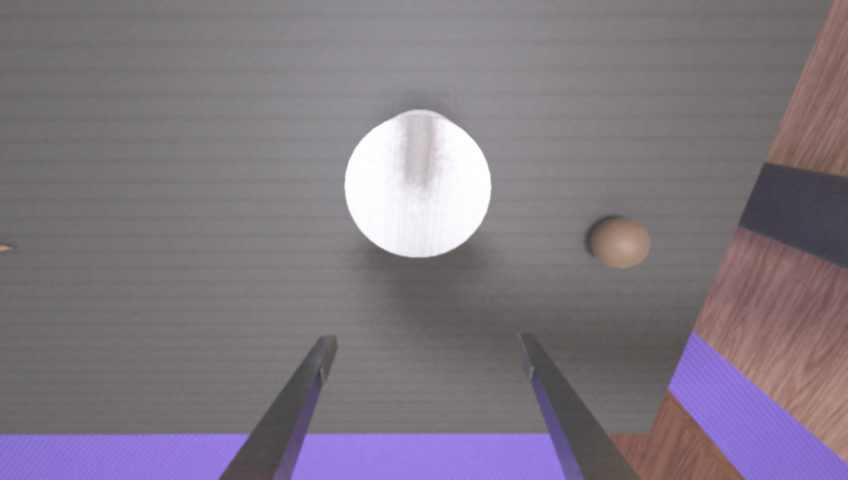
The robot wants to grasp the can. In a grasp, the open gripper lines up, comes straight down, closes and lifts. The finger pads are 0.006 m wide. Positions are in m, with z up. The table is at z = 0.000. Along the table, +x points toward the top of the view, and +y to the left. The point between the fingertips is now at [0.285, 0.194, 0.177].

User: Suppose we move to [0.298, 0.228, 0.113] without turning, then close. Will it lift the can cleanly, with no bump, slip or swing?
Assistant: No.
